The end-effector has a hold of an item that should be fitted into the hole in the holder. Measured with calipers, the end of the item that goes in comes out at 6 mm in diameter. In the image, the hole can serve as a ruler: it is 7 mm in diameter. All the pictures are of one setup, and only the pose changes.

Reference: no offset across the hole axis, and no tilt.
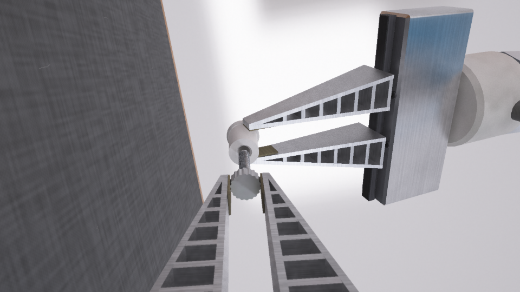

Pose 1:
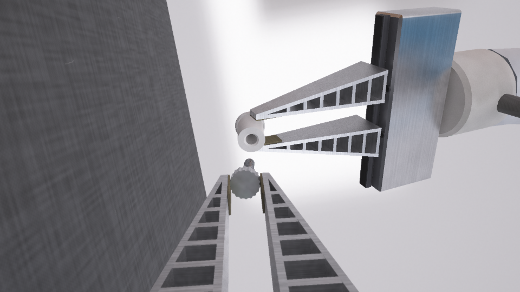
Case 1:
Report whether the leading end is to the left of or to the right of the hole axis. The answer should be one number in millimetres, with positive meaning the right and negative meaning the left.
-2.2
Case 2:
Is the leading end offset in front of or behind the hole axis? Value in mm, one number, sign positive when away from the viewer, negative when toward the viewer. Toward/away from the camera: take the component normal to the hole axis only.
2.5
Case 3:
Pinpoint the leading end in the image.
x=249, y=163
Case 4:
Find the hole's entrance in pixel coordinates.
x=251, y=140
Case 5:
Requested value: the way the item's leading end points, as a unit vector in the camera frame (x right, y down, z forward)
[0.04, -0.24, 0.97]
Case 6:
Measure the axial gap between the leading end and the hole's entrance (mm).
24.7 mm

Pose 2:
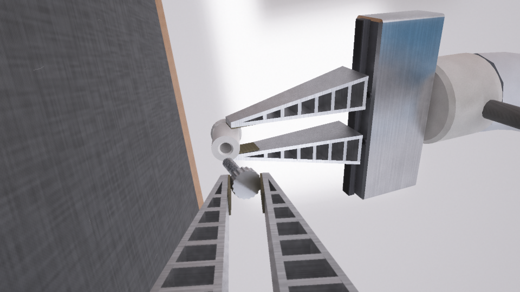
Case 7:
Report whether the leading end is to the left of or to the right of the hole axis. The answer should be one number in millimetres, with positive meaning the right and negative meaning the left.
1.5
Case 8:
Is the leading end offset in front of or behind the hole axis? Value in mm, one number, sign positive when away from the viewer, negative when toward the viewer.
-0.5
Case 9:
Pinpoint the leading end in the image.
x=227, y=162
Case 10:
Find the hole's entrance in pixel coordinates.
x=225, y=148
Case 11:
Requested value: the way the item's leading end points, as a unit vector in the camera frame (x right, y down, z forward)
[-0.34, -0.26, 0.90]
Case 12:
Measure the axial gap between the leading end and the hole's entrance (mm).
17.7 mm

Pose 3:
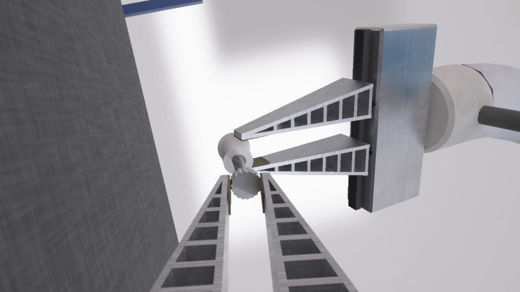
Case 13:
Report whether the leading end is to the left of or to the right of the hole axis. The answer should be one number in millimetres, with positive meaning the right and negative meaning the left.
-0.3
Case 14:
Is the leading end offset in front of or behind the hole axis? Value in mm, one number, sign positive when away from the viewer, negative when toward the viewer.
-2.2
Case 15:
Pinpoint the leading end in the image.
x=237, y=159
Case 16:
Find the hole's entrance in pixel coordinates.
x=238, y=161
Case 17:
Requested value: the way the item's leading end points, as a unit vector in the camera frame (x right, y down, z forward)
[-0.18, -0.32, 0.93]
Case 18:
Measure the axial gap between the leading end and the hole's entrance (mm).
2.3 mm

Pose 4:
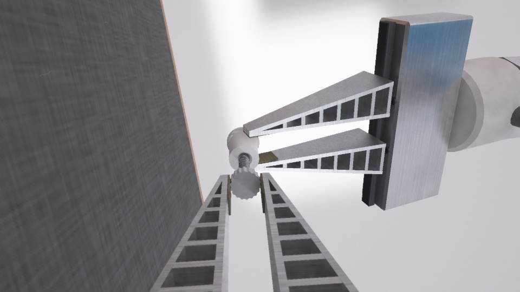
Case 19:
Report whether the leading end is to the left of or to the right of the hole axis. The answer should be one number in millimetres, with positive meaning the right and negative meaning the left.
-0.1
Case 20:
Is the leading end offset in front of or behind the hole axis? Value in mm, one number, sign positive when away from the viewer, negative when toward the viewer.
-0.3
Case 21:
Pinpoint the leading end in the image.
x=243, y=160
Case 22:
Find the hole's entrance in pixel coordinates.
x=244, y=159
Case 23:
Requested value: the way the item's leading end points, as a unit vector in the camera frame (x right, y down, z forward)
[-0.06, -0.30, 0.95]
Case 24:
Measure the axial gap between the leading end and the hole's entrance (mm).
1.7 mm

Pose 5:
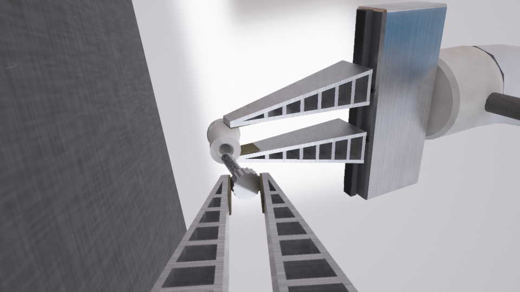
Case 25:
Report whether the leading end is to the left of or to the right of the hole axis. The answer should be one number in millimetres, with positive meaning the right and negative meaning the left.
0.1
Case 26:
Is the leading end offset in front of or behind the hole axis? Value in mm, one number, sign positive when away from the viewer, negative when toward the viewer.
3.9
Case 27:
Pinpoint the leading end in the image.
x=226, y=157
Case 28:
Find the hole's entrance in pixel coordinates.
x=225, y=150
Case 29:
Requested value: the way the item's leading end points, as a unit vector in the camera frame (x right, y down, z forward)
[-0.36, -0.36, 0.86]
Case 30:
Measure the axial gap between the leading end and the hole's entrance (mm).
0.8 mm

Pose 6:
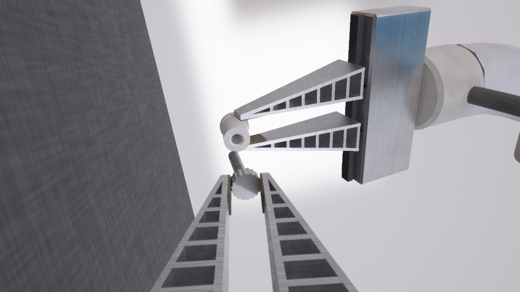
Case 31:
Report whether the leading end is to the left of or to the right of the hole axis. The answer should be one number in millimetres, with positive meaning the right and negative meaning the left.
-3.5
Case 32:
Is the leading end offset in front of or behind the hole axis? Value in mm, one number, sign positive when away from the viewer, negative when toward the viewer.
-5.3
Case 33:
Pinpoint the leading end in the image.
x=233, y=155
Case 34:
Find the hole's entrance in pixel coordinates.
x=236, y=139
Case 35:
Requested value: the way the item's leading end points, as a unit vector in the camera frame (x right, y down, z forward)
[-0.24, -0.41, 0.88]
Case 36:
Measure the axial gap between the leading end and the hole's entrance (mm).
30.0 mm

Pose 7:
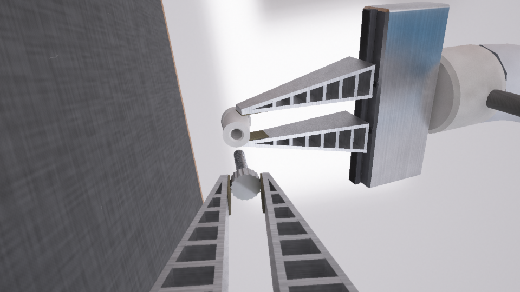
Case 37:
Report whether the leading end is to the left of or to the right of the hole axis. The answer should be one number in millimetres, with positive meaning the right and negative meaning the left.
1.3
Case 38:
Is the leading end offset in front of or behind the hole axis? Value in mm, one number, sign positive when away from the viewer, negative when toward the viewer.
0.5
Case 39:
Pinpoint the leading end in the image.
x=239, y=154
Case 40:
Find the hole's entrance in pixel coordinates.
x=236, y=135
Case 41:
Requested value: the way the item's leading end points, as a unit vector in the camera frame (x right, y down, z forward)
[-0.14, -0.43, 0.89]
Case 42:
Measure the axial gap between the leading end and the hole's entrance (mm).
24.4 mm
